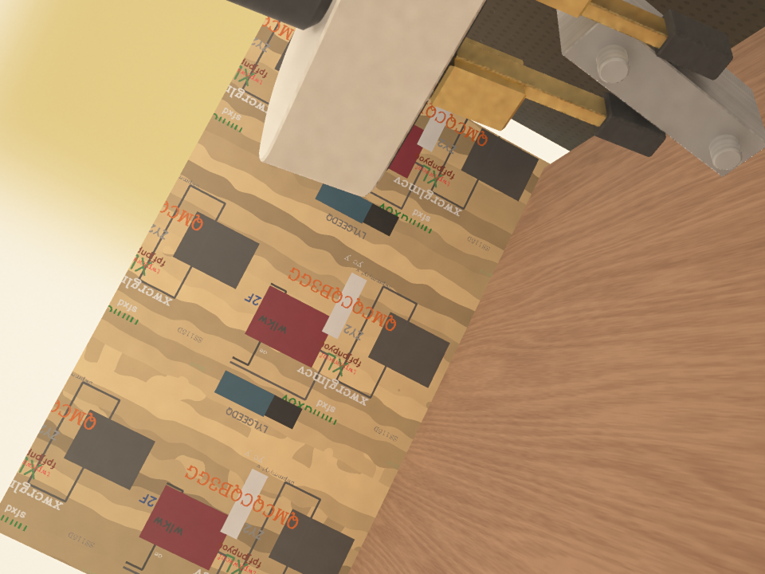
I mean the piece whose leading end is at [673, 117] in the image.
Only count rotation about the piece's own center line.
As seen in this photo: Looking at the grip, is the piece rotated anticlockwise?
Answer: No

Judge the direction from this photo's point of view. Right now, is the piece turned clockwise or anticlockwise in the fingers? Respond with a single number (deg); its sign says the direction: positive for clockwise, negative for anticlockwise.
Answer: 15

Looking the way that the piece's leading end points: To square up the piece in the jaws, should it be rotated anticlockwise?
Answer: No

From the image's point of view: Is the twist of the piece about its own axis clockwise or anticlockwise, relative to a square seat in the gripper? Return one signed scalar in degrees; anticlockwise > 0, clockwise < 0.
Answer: -15
